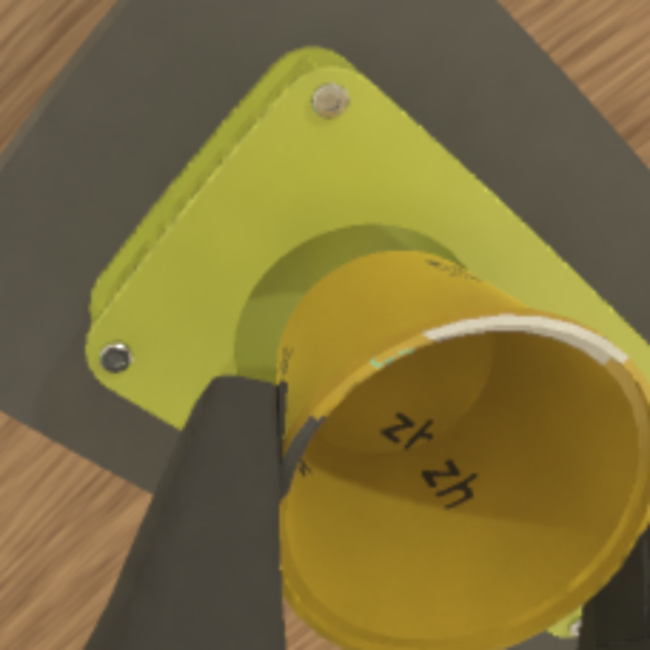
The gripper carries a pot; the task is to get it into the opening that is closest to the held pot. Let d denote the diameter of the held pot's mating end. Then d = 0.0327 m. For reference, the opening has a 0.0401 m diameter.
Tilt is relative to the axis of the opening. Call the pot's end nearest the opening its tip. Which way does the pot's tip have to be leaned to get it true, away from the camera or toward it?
Toward
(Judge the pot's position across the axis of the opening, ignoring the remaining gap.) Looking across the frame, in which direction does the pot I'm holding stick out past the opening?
To the right.
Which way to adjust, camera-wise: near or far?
Far.
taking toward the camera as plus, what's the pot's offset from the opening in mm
+3 mm
